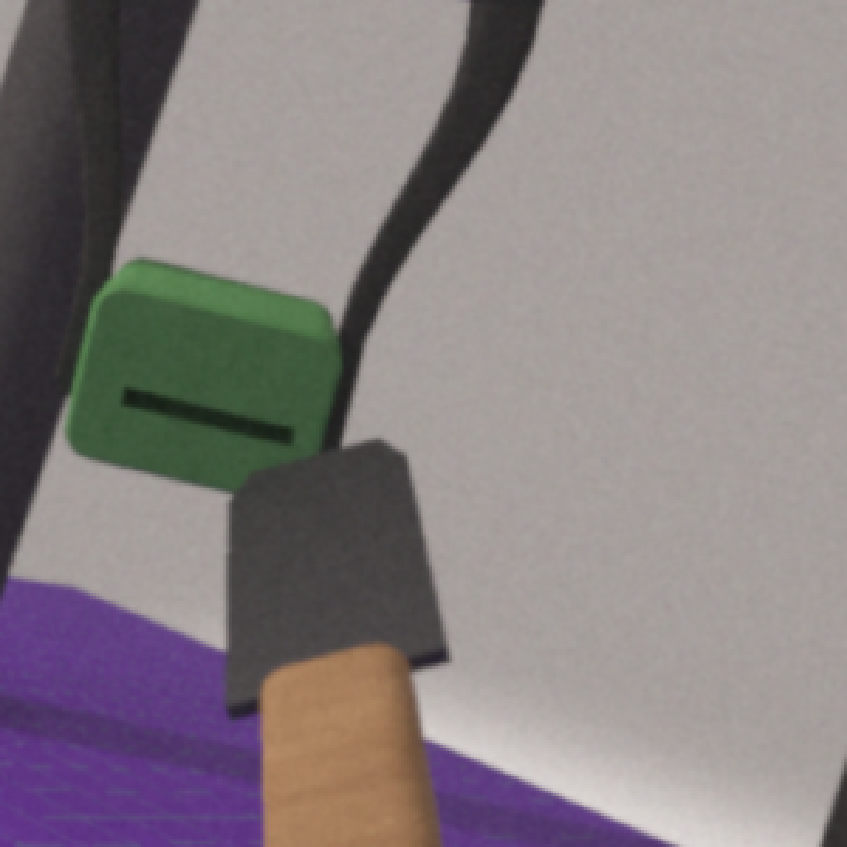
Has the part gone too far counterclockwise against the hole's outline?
Yes
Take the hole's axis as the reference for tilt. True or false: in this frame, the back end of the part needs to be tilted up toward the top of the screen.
True
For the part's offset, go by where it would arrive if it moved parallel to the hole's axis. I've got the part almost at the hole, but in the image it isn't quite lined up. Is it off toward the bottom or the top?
bottom
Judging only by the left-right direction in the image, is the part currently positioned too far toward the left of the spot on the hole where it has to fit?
No
